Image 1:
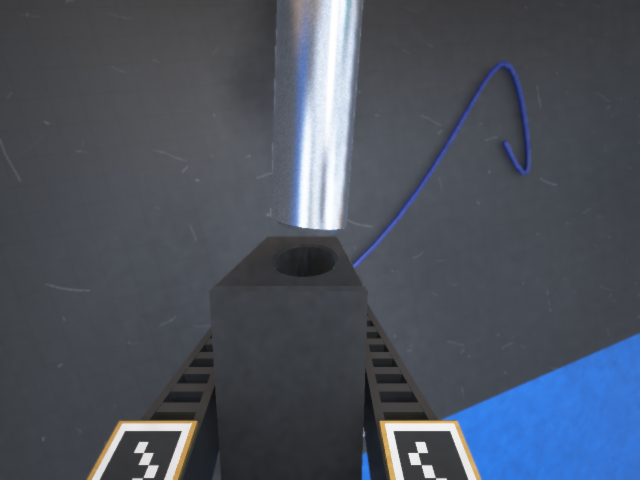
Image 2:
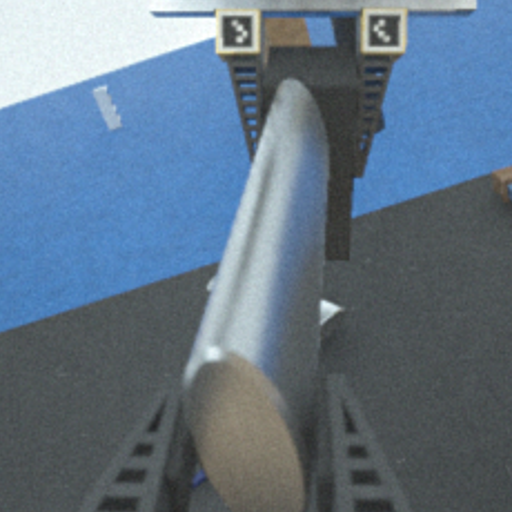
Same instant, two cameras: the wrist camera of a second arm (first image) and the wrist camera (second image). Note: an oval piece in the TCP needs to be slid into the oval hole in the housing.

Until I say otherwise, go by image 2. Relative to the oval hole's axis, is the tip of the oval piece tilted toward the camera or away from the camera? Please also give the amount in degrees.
0°

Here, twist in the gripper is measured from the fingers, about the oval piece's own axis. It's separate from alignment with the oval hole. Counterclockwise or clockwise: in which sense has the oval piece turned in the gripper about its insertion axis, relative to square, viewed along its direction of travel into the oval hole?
Counterclockwise

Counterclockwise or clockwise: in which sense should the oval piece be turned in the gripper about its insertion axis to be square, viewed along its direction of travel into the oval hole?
Clockwise

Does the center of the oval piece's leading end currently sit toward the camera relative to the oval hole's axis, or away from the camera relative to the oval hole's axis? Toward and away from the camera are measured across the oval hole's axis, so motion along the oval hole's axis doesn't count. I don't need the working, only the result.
toward

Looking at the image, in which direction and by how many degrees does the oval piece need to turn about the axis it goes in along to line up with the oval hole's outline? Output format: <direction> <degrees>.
clockwise 13

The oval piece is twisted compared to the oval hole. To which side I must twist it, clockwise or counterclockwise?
Clockwise

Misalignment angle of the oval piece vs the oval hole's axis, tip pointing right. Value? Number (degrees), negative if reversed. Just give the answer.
3

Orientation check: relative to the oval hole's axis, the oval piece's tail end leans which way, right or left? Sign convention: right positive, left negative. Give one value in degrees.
-3
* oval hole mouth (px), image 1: (305, 256)
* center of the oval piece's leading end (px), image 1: (304, 223)
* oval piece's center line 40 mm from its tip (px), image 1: (313, 57)
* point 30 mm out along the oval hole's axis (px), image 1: (305, 161)
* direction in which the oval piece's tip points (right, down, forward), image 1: [-0.06, 0.99, 0.16]
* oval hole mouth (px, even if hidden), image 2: (301, 165)
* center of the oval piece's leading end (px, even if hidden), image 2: (301, 137)
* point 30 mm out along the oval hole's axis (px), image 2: (301, 199)
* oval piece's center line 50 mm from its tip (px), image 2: (291, 199)
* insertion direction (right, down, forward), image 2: [0.04, -0.52, 0.85]
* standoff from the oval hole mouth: 12.5 mm
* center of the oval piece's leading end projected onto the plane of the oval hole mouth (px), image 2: (301, 125)
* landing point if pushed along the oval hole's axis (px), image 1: (305, 269)
